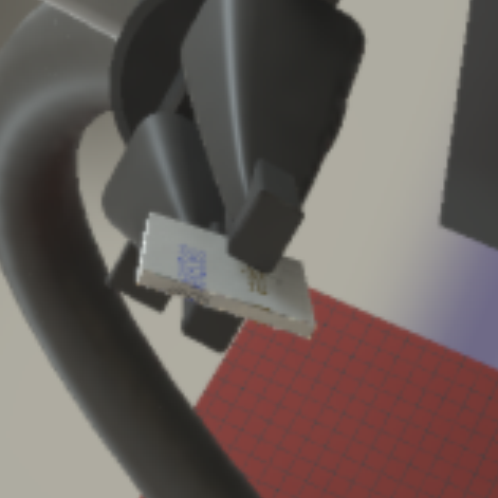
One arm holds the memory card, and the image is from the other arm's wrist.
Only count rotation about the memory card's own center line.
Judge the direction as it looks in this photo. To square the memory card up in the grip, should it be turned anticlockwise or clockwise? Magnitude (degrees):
clockwise, 10°

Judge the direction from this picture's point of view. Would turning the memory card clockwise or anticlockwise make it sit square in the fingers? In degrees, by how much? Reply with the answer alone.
clockwise, 10°
